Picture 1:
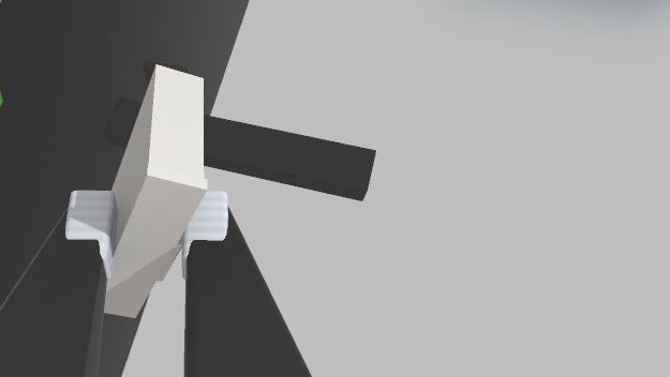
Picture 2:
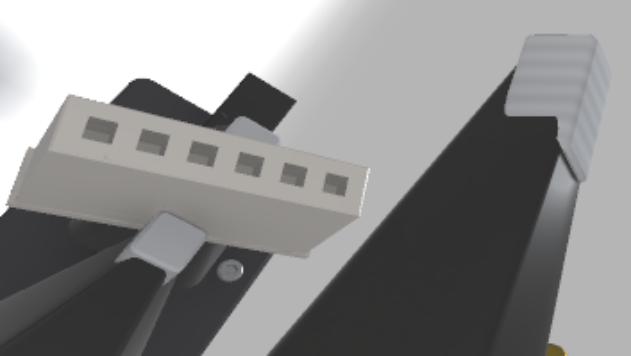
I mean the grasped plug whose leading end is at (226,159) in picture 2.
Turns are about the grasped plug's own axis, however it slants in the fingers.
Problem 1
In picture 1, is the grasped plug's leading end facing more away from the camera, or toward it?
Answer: Away

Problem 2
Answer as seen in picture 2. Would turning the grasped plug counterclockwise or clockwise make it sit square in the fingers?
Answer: Clockwise

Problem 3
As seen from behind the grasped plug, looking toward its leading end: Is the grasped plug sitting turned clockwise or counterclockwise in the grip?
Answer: Clockwise
